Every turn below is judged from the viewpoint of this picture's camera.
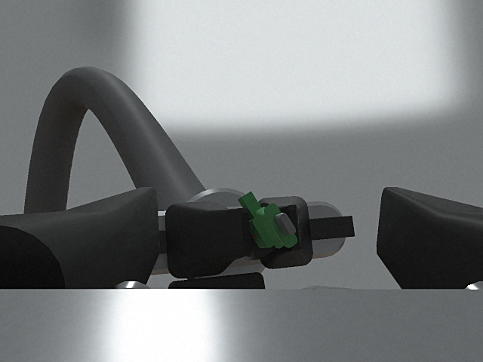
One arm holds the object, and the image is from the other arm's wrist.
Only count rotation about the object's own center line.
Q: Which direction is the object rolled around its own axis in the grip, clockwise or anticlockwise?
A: Anticlockwise
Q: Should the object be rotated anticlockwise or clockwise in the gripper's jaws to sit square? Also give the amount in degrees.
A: Clockwise, 27.3 degrees
